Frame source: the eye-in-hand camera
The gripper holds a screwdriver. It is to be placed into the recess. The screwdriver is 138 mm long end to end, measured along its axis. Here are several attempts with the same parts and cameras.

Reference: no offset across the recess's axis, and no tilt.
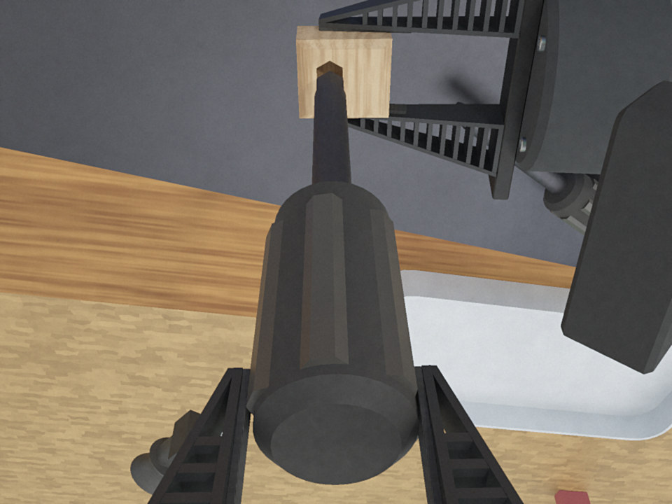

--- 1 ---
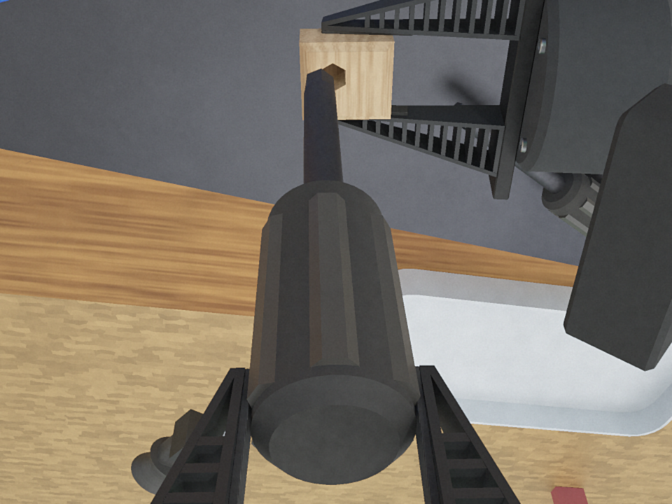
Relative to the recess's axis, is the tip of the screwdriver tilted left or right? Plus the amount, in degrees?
1 deg left
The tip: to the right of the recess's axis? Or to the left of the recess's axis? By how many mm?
4 mm left
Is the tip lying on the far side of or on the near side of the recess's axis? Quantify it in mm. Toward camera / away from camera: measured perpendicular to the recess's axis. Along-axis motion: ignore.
3 mm to the near side
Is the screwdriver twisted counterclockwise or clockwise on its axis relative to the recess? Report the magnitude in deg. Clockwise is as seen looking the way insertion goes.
9 deg clockwise
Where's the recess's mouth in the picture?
(332, 77)
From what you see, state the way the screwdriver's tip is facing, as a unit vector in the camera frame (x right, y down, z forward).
[-0.04, -0.61, 0.79]

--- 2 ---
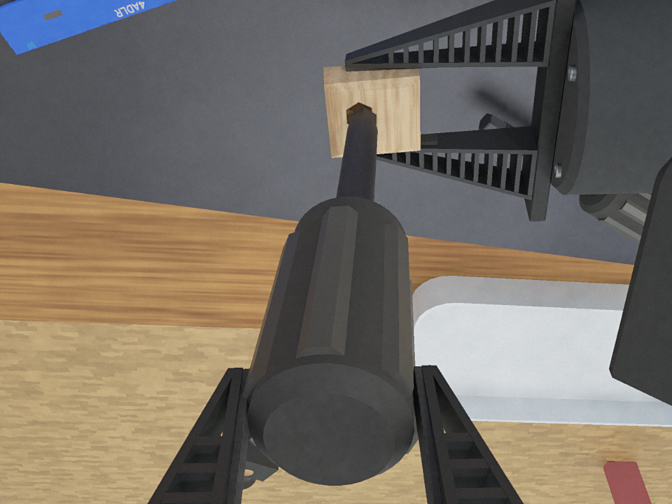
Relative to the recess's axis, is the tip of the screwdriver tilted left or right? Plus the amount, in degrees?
4 deg right
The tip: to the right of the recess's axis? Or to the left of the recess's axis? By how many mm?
1 mm right
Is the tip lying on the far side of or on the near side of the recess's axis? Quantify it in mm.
1 mm to the far side
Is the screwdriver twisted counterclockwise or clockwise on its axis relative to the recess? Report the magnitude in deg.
5 deg clockwise
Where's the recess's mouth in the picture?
(359, 115)
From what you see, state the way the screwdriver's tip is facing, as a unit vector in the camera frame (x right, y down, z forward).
[0.07, -0.52, 0.85]
